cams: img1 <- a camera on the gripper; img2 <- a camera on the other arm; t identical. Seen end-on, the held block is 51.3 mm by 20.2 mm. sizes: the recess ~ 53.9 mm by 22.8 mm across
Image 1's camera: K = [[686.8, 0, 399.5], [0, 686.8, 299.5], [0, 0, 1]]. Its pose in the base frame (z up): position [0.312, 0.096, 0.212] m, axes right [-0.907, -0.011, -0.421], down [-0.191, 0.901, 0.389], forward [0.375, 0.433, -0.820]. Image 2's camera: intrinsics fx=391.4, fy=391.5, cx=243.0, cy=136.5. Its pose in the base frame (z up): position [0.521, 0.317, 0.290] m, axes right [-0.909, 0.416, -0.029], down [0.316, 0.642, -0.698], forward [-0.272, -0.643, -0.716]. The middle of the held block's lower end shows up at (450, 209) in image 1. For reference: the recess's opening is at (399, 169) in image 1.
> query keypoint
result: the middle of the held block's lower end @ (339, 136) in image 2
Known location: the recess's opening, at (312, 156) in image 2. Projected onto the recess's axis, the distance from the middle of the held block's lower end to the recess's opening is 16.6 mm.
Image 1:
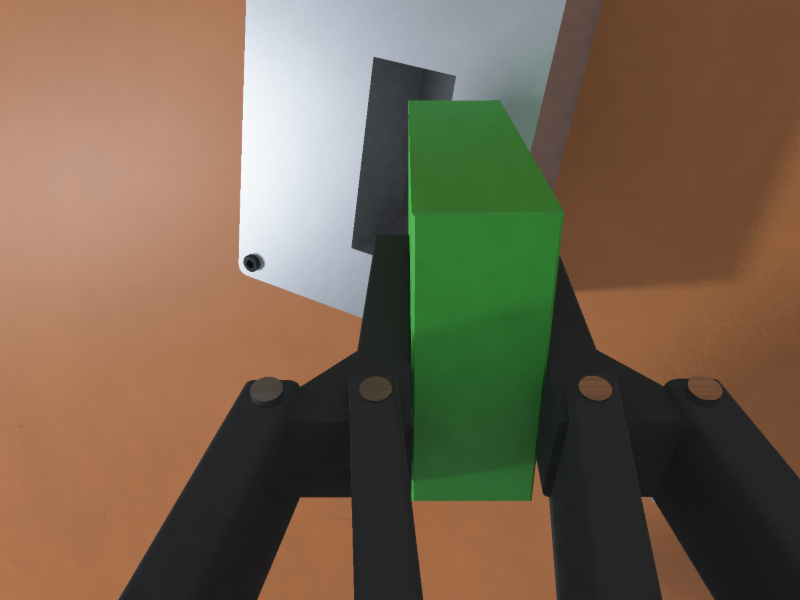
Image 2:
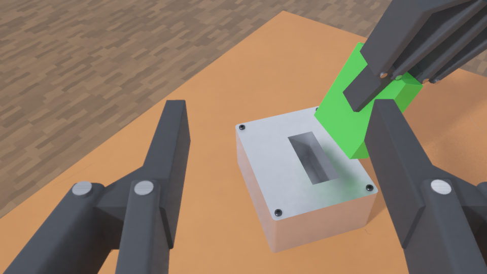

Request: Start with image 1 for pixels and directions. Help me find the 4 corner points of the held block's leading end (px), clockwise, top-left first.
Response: (410, 102), (497, 101), (485, 302), (410, 302)

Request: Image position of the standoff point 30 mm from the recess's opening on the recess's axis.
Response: (344, 199)

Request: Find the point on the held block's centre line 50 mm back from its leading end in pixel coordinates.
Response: (468, 312)

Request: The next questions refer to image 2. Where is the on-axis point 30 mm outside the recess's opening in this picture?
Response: (316, 130)

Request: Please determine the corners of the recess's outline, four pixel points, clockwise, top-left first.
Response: (287, 137), (311, 131), (339, 177), (312, 184)

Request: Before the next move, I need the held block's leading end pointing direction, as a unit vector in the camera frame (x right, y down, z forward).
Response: [-0.37, 0.74, 0.56]

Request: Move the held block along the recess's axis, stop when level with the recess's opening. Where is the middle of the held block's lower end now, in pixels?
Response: (336, 150)

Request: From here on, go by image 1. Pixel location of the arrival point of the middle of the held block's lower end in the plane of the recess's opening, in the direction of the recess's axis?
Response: (473, 191)

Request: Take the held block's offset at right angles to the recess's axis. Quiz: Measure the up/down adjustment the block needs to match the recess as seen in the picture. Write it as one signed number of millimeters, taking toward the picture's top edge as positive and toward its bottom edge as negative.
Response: +3.4 mm

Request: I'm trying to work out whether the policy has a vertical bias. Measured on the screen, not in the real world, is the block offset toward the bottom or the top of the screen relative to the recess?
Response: Bottom

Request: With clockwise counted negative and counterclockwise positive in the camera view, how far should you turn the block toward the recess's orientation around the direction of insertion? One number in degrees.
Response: -9°

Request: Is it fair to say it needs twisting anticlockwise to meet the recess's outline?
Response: No

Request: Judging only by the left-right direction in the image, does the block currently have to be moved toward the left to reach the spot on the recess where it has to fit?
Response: Yes

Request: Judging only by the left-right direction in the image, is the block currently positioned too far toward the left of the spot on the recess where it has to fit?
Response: No

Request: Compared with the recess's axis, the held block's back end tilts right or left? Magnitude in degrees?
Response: Right, 25 degrees

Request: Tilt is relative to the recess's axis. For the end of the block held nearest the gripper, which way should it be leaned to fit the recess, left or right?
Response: left

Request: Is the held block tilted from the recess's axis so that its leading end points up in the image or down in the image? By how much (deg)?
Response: Up, 3 degrees

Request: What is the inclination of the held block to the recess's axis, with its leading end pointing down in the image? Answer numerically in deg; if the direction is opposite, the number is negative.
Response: -3

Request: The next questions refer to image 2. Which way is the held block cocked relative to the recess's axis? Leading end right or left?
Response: Left

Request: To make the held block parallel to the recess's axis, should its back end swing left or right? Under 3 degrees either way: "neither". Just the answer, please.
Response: Left
